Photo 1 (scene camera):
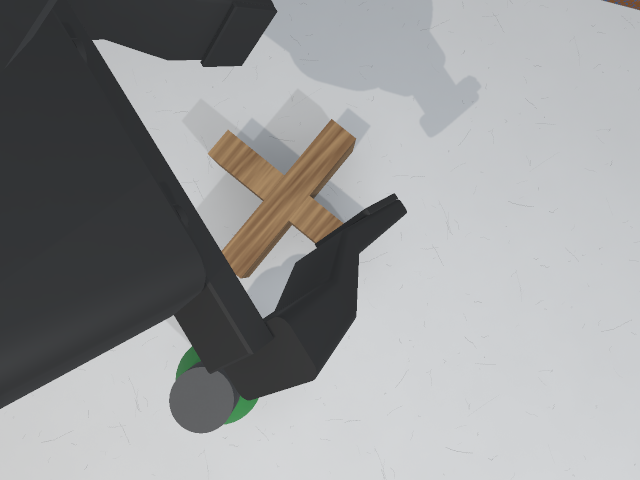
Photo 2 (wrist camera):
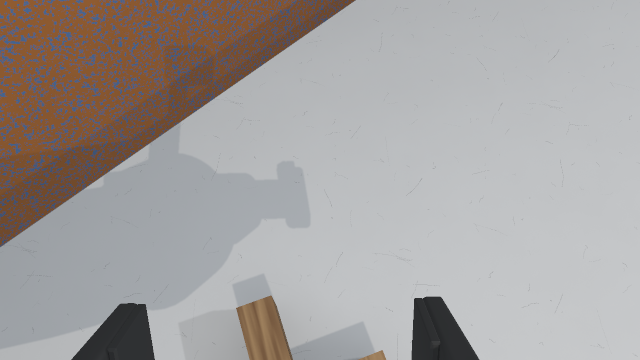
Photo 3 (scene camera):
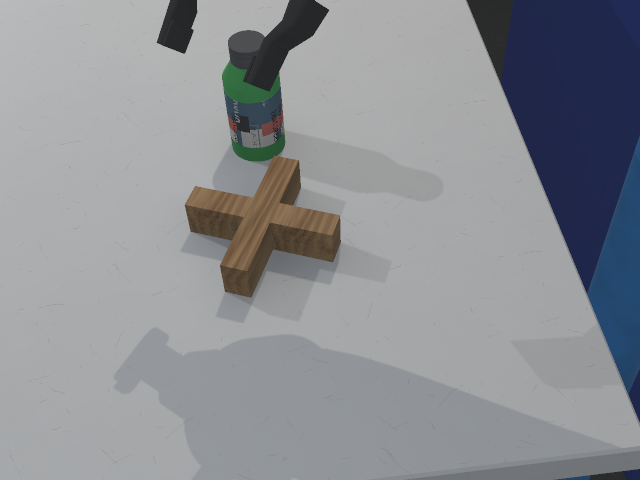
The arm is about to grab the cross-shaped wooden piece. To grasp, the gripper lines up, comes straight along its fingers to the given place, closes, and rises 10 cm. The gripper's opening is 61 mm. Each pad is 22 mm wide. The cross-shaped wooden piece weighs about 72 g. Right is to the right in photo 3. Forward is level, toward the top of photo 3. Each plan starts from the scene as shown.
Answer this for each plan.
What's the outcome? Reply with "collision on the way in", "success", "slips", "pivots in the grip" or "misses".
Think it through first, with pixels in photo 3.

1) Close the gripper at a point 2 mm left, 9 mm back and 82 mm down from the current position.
Open fingertips: [189, 158] and [259, 194]
Their height above the table: 80 mm
Way in: clear.
Between the pads: nothing. They close 61 mm to the side of it.
Answer: misses

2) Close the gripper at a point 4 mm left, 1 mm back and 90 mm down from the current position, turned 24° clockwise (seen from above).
Open fingertips: [205, 150] and [245, 203]
Their height above the table: 71 mm
Way in: clear.
Between the pads: nothing. They close 48 mm to the side of it.
Answer: misses
